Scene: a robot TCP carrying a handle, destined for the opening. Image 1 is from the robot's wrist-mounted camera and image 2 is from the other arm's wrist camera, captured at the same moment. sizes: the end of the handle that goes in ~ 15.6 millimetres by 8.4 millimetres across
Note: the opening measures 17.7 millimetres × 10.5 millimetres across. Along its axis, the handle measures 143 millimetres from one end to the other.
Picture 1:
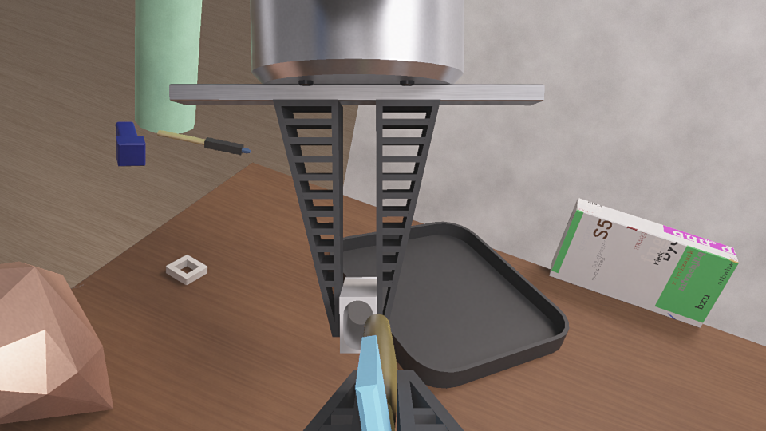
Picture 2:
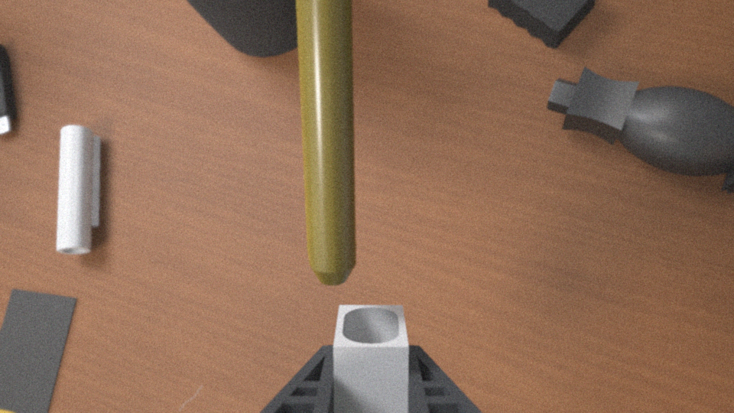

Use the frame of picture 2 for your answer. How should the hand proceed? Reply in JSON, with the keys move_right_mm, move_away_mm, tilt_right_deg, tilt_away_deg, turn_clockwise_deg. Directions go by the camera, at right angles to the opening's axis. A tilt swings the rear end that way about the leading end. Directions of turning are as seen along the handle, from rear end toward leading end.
{"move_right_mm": 7.3, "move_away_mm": -1.5, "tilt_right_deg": 1, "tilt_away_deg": 7, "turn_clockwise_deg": 9}
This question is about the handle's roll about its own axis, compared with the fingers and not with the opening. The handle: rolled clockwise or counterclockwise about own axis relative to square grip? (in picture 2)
counterclockwise
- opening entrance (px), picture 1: (358, 325)
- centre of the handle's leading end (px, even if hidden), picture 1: (378, 335)
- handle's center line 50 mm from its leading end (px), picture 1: (380, 363)
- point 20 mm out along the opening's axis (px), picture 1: (356, 341)
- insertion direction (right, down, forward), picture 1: [-0.01, -0.09, 1.00]
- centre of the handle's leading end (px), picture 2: (331, 274)
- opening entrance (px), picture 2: (370, 324)
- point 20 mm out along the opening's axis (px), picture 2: (370, 220)
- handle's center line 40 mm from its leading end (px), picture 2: (324, 55)
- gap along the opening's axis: 9.3 mm
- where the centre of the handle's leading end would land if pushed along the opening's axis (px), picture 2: (332, 321)
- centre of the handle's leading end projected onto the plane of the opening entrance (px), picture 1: (378, 328)
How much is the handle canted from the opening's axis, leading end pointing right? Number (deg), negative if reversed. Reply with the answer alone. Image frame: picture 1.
0
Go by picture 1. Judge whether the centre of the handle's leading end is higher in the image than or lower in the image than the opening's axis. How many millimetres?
lower, 1.2 mm
